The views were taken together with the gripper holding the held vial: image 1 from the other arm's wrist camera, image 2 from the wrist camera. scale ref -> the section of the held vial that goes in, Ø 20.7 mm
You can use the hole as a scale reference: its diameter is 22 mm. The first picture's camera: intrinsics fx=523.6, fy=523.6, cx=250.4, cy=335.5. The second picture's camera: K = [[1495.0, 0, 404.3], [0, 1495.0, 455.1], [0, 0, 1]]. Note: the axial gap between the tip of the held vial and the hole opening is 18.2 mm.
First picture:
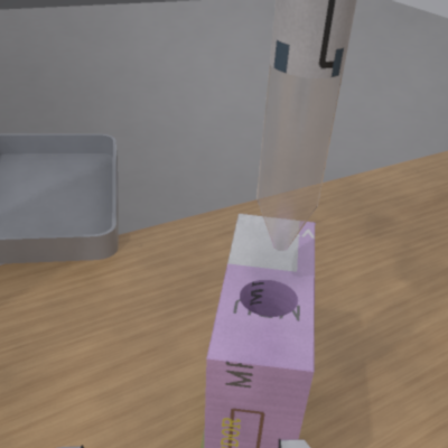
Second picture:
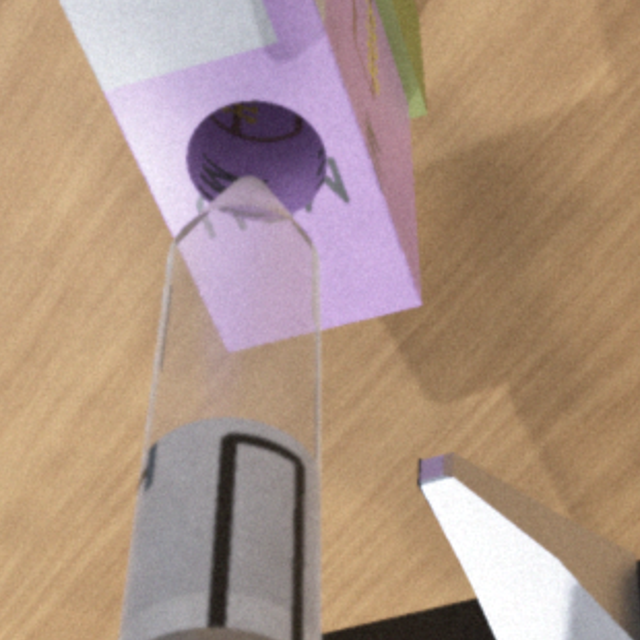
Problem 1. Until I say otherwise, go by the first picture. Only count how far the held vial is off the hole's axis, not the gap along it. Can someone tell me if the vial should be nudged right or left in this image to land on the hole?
It should be nudged left.
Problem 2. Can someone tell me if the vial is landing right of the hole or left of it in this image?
It's landing right of it.
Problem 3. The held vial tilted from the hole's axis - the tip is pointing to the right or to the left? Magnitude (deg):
0 degrees
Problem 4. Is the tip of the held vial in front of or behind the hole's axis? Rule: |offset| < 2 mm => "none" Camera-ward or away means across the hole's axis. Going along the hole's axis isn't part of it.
Behind
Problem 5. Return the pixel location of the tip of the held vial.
(280, 246)
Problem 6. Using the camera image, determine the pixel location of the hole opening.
(268, 297)
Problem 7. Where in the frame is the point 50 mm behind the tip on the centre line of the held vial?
(301, 102)
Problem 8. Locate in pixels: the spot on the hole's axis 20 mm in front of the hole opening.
(274, 252)
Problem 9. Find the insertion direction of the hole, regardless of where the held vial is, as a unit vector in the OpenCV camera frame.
[-0.08, 0.73, 0.68]
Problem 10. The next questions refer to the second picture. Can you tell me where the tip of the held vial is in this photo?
(249, 191)
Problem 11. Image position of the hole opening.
(256, 162)
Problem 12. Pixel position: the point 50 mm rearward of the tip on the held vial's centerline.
(234, 426)
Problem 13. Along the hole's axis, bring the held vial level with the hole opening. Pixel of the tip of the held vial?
(254, 124)
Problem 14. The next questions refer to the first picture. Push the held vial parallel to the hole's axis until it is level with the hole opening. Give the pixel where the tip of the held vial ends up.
(275, 287)
